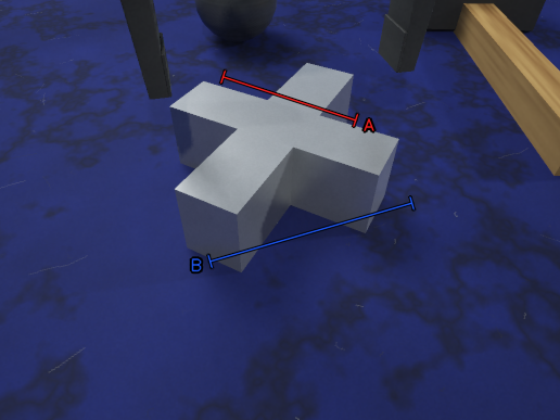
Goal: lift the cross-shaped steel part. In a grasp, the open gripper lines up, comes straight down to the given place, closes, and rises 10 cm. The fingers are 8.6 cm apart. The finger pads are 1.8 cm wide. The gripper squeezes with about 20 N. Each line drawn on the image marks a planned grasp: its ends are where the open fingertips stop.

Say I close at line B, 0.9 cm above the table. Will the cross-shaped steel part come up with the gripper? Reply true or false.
false
